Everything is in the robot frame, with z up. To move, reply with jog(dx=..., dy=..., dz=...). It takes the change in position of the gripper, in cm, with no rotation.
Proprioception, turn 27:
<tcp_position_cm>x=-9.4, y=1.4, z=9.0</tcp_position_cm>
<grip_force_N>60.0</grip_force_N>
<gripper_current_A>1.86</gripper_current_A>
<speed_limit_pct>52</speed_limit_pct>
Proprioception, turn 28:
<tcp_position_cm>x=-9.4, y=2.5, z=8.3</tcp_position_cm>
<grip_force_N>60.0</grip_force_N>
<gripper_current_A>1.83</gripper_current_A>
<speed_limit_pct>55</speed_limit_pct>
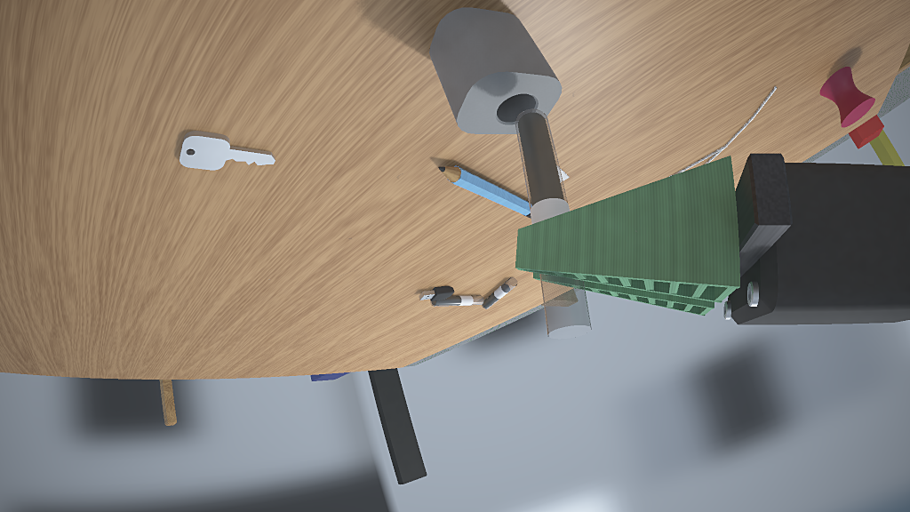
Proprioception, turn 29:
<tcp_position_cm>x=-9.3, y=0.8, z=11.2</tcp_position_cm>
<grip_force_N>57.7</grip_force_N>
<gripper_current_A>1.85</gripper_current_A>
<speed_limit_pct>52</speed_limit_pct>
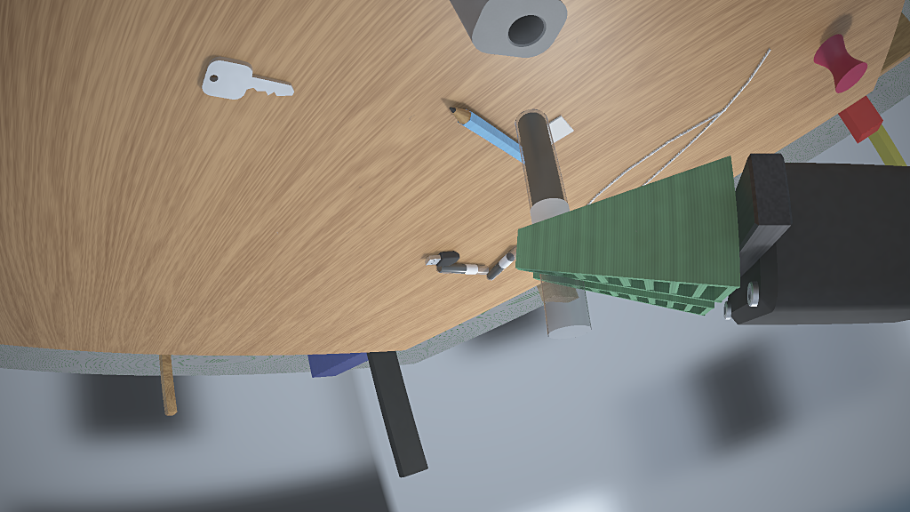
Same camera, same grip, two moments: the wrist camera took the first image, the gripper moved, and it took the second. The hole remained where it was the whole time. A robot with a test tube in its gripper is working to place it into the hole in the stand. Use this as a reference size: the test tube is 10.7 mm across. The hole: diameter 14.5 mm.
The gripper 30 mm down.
jog(dx=0.0, dy=0.0, dz=-3.0)
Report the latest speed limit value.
52%
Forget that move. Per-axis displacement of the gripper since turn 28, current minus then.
x=0.1, y=-1.7, z=2.9
